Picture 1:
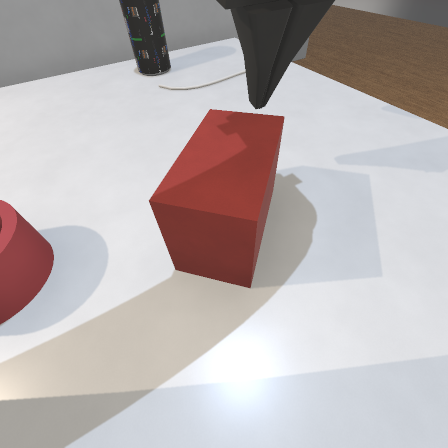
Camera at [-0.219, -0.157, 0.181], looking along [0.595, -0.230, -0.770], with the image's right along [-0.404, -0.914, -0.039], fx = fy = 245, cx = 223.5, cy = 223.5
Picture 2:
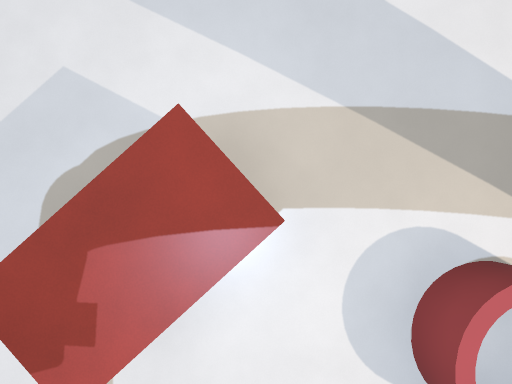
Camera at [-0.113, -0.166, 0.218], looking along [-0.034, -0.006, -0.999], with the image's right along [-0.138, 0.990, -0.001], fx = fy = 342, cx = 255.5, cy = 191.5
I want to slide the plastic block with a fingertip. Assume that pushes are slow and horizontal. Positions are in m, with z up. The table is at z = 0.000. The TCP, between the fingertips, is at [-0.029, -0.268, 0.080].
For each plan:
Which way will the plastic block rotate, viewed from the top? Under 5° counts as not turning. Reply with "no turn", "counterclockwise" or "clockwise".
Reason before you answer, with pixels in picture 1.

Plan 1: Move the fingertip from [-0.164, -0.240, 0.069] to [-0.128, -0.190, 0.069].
Center of mass: [229, 194]
Path: [327, 233] to [221, 218]
Looking along the push, its line passes 0.050 m left of the center of mass.
Pushing on the left turns it clockwise.
Answer: clockwise
